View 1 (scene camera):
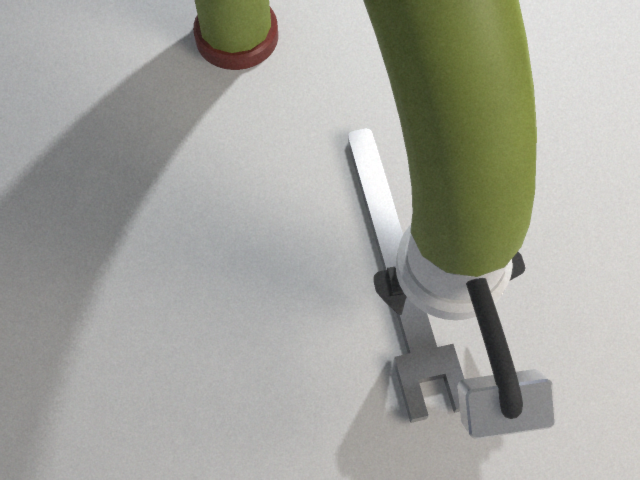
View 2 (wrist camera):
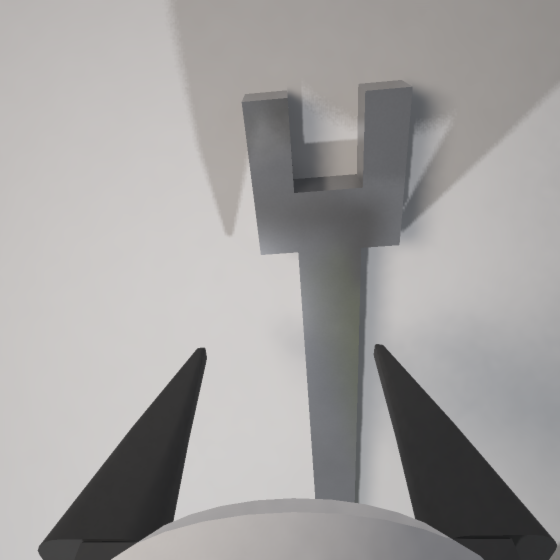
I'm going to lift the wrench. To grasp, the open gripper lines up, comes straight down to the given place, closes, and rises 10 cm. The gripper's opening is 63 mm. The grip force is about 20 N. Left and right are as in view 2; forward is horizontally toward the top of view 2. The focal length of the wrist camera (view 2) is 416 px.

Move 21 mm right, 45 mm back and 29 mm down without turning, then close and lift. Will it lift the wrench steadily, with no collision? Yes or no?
Yes
